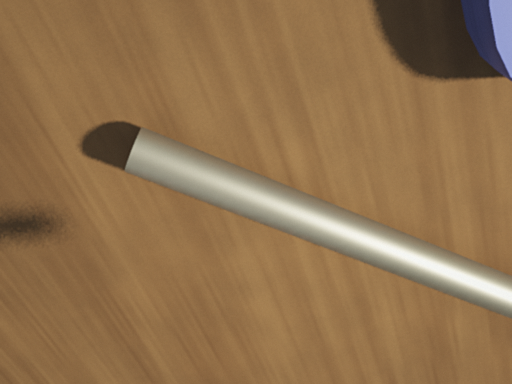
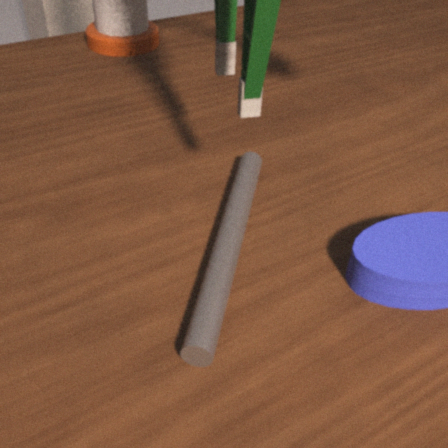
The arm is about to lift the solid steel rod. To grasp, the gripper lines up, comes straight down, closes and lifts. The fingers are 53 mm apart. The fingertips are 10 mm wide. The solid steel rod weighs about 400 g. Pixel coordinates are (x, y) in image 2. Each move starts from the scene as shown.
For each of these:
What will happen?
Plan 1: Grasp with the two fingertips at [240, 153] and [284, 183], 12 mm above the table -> It slips out of the fingers as they lift.
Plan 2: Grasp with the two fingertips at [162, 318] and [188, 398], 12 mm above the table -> A finger catches its edge, and pushes it aside.
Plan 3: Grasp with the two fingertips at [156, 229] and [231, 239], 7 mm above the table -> A finger hits the solid steel rod on the way in.
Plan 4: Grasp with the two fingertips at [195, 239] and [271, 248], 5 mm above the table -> It's held firmly, and lifts cleanly.
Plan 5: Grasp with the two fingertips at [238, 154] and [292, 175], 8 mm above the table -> It slips out as the fingers close.
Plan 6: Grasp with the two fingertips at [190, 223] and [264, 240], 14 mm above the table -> It slips out of the fingers as they lift.
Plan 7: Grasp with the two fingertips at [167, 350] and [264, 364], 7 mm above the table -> It swings in the fingers, since they grip too far from its center of mass.
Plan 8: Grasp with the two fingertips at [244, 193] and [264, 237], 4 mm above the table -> A finger hits the solid steel rod on the way in.
